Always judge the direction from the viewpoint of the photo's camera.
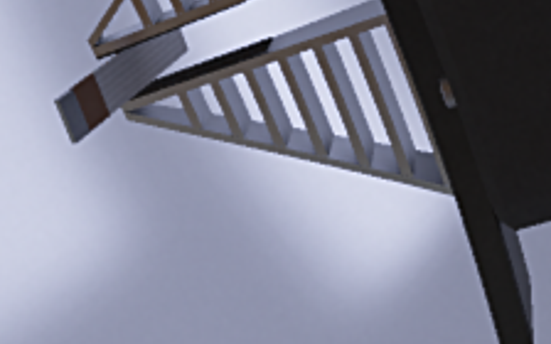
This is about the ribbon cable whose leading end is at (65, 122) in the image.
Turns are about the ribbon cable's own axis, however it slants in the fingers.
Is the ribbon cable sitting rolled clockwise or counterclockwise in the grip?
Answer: Clockwise
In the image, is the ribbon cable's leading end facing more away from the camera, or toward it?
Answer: Toward
